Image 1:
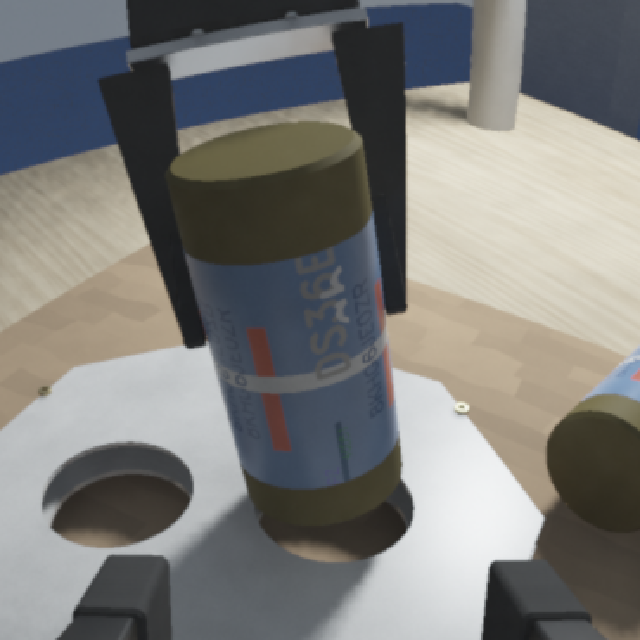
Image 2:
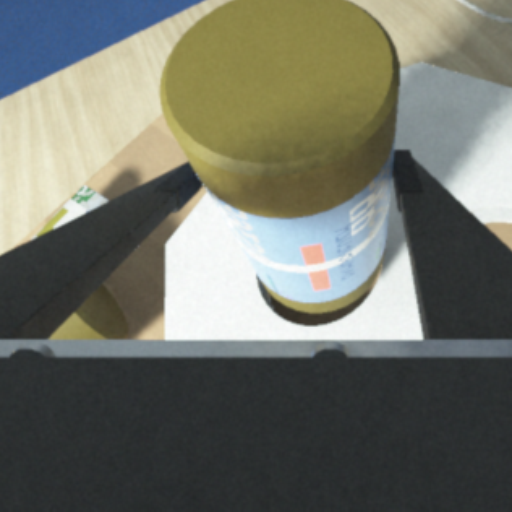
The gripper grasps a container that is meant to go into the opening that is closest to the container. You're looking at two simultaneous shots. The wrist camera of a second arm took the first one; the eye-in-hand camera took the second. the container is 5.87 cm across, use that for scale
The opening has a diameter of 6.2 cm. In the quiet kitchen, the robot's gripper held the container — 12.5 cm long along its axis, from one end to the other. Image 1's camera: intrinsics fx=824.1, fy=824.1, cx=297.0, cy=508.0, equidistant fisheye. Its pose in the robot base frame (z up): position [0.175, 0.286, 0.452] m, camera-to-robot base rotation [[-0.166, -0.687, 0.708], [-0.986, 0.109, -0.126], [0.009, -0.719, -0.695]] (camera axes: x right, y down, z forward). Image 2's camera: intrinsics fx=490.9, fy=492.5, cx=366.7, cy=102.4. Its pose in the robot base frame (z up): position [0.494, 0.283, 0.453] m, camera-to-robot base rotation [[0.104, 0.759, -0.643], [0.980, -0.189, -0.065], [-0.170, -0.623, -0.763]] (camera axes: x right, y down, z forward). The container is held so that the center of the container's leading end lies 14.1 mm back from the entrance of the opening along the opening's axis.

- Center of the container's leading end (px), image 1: (324, 475)
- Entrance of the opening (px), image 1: (334, 502)
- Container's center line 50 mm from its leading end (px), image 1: (303, 361)
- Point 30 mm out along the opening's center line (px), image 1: (338, 442)
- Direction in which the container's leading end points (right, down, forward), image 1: [0.16, 0.74, 0.65]
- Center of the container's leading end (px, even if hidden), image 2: (320, 244)
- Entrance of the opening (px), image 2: (318, 257)
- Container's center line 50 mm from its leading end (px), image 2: (309, 197)
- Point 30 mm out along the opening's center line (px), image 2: (301, 230)
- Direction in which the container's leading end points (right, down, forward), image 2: [0.00, 0.58, 0.81]
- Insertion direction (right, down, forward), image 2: [0.17, 0.62, 0.76]
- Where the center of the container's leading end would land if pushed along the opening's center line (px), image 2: (327, 256)
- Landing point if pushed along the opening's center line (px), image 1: (323, 503)

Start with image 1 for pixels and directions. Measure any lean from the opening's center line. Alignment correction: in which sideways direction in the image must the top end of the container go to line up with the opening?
Right

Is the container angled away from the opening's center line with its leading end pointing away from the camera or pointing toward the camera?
Toward

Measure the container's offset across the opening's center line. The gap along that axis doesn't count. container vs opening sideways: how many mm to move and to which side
4 mm, right

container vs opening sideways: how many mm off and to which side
4 mm, left

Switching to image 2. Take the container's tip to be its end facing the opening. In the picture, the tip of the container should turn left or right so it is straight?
right

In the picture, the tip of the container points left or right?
left
